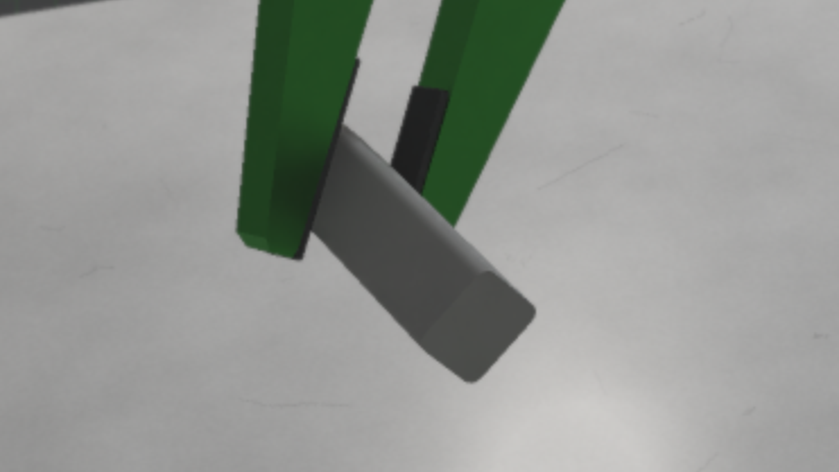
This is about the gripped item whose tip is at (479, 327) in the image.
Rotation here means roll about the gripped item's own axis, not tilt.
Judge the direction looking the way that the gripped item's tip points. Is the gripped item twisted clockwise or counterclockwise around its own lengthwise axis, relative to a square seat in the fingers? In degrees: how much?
16° counterclockwise
